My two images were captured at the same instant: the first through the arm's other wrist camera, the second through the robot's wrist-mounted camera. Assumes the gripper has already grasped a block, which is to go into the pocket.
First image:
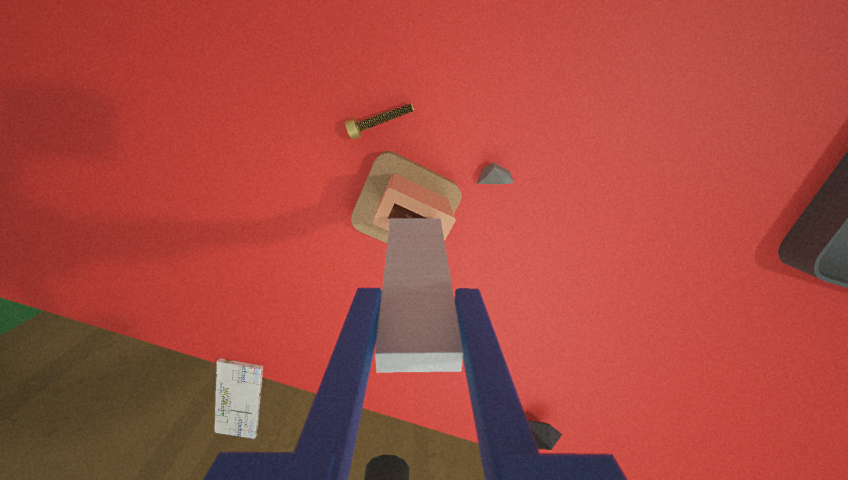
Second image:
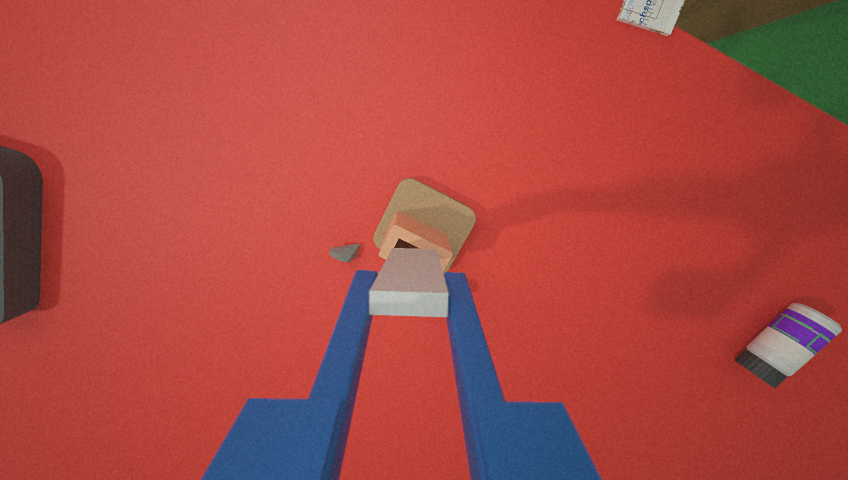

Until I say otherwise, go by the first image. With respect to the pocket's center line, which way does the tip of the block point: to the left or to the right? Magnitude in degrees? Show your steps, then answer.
Tip at [415, 225]
50 mm back along its center line: [417, 288]
If it were straight, that would be at [414, 271]
The difference has a component of 2.8 px to the right
At about 2.75 px/mm, that's 2.8 / 2.75 = 1.0 mm
Its tail end leans asin(1.0 / 50) = 1° that way, so its tip points to the left
So: Left, 1°
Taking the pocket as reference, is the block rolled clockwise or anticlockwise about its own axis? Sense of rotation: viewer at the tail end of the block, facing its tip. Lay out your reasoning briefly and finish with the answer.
Across its tip, its midline runs from [390, 225] to [440, 225]
Matched to the pocket, that would run from [392, 215] to [437, 234]
So it's rolled about 25° anticlockwise
So: Anticlockwise
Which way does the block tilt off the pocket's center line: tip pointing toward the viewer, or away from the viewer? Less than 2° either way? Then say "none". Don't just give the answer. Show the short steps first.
If it were straight, the block would be seen about 19° from end-on
It's seen about 28° from end-on
Its tail end leans 28 - 19 = 9° away from the viewer, so its tip points toward the viewer
So: Toward
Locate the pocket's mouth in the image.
[414, 221]
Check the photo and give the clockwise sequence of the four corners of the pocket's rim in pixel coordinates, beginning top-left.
[394, 203], [440, 224], [432, 238], [387, 218]
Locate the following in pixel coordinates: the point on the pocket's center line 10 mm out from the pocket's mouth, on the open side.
[413, 227]
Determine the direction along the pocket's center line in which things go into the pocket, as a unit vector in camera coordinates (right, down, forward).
[-0.01, -0.37, 0.93]
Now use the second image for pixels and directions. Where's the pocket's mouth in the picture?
[415, 254]
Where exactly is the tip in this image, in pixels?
[414, 255]
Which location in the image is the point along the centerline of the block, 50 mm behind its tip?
[411, 277]
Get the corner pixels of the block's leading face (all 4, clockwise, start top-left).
[392, 247], [437, 249], [436, 263], [392, 261]
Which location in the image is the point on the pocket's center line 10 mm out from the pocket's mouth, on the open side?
[415, 260]
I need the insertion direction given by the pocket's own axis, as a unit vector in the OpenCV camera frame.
[-0.01, -0.28, 0.96]
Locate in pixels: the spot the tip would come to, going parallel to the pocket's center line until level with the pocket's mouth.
[414, 253]
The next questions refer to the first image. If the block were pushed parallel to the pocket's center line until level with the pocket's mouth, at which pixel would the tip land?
[415, 222]
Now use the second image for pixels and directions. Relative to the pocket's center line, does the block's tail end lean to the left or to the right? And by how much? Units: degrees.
Left, 1°
